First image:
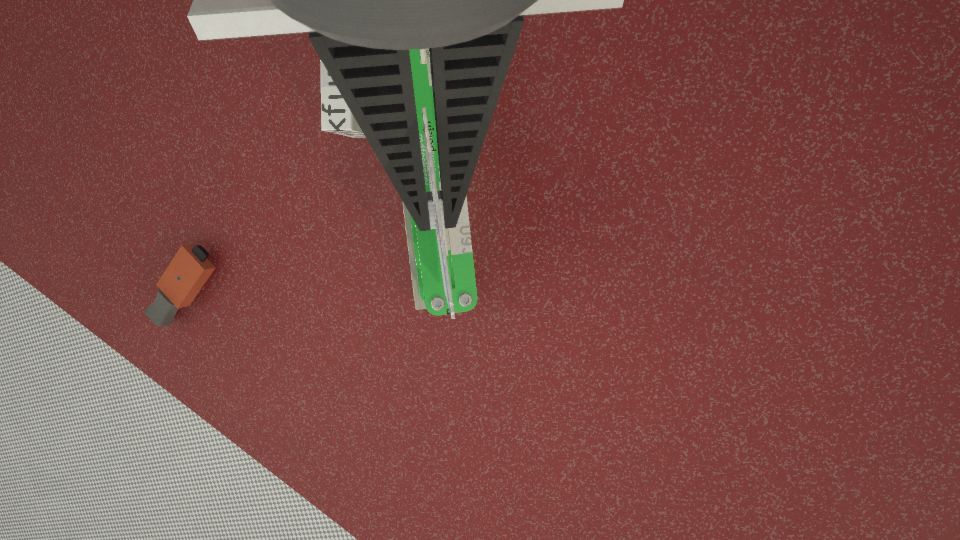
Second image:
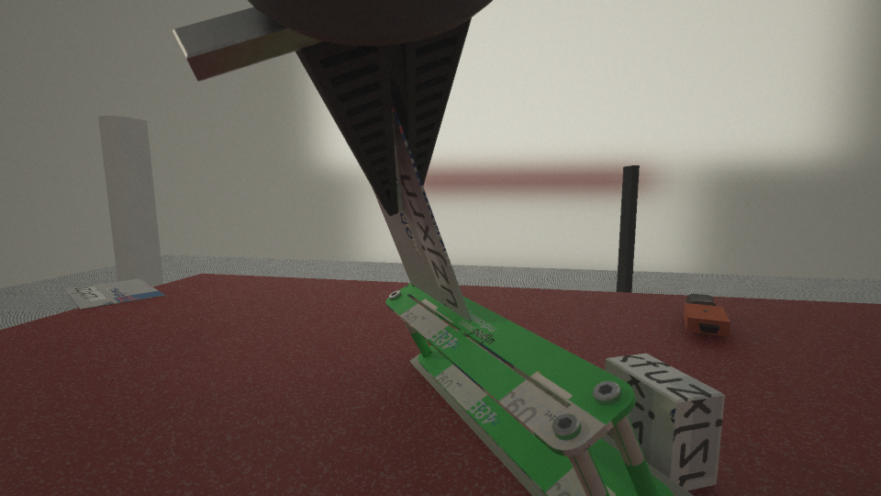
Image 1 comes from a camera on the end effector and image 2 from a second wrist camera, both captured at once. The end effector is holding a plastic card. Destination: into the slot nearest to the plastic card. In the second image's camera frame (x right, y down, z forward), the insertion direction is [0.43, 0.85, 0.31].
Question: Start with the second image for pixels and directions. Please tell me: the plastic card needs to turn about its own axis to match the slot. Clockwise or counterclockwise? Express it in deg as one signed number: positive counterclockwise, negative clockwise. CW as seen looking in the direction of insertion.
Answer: -1
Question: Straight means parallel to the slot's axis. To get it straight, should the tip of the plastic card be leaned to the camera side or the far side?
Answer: Lean it 2° to the camera side.
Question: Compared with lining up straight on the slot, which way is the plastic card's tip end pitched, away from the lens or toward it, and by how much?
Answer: Away from the lens, 2°
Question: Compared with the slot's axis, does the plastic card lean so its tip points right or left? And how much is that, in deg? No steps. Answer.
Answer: 6 deg left
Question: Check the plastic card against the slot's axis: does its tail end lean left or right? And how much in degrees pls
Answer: 6 deg right
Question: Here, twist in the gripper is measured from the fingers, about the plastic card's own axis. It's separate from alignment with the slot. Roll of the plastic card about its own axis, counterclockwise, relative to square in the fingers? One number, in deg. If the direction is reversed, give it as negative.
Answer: +1
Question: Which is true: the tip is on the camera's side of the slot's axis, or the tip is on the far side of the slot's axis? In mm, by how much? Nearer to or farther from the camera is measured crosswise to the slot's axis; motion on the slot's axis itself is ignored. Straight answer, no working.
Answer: 1.1 mm to the far side
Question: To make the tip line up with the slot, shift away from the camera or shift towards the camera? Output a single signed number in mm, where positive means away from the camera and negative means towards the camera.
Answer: -1.1
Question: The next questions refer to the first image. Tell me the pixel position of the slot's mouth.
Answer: (446, 227)
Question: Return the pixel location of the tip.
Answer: (436, 228)
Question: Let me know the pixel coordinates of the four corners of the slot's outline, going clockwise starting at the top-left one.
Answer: (438, 166), (441, 166), (454, 286), (451, 287)
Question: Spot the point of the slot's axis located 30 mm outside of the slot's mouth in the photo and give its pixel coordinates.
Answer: (456, 227)
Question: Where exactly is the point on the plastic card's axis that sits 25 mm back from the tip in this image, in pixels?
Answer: (437, 226)
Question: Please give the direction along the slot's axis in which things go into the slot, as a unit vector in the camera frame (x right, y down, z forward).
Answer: [-0.18, -0.09, 0.98]
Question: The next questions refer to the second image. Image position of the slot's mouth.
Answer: (430, 309)
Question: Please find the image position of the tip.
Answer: (437, 300)
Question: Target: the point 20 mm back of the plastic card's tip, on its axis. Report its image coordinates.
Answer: (420, 256)
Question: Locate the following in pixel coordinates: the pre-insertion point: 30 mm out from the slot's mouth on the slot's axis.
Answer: (396, 246)
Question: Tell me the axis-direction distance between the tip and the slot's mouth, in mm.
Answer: 1.9
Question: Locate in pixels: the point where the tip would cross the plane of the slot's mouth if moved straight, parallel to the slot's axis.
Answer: (439, 303)
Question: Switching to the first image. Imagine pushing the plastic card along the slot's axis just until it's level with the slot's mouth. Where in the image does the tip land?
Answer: (436, 228)
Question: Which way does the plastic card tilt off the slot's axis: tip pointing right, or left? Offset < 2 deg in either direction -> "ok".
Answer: right
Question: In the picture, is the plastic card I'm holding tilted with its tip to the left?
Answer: No
